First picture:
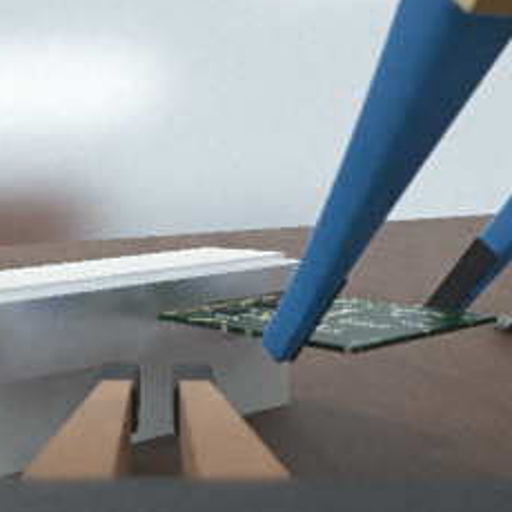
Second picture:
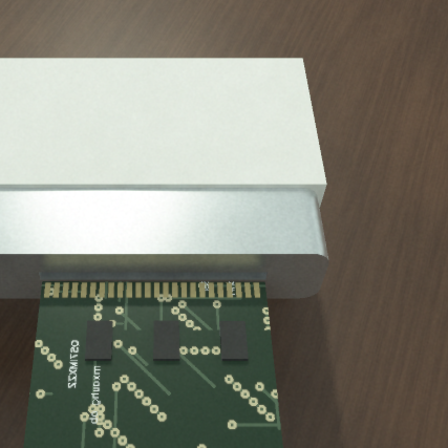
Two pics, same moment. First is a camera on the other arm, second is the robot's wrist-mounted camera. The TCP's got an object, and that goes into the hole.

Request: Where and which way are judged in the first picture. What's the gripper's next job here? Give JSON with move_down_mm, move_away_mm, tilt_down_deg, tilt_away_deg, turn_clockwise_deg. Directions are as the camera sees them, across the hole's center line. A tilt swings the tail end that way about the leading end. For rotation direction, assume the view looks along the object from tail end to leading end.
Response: {"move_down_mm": 0.2, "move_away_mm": 0.0, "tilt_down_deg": 0, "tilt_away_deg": 0, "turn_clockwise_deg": 0}
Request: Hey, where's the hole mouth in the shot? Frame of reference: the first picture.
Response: (225, 305)
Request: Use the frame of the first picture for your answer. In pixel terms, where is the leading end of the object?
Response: (229, 305)
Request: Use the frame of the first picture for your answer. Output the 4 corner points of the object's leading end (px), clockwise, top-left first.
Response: (160, 313), (291, 292), (291, 297), (160, 319)
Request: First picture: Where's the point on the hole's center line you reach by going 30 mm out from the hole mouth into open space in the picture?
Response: (297, 315)
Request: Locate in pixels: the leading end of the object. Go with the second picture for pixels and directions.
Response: (153, 282)
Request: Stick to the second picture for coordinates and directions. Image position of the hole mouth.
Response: (153, 275)
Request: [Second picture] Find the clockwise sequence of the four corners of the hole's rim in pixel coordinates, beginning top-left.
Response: (38, 272), (267, 272), (265, 279), (40, 279)
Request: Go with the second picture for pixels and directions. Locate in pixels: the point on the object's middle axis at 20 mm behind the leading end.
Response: (153, 369)
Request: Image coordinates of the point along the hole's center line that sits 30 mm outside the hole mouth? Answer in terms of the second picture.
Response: (153, 410)
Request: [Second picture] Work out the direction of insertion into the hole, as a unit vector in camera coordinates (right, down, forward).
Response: [0.00, -0.76, 0.65]
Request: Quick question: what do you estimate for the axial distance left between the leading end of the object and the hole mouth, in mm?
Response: 1.9
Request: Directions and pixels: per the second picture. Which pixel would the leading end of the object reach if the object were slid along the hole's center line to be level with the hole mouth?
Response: (153, 275)
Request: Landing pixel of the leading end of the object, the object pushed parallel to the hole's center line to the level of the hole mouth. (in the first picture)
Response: (225, 304)
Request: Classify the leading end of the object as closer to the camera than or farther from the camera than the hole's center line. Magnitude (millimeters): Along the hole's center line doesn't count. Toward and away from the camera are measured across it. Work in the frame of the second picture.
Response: 0.2 mm closer
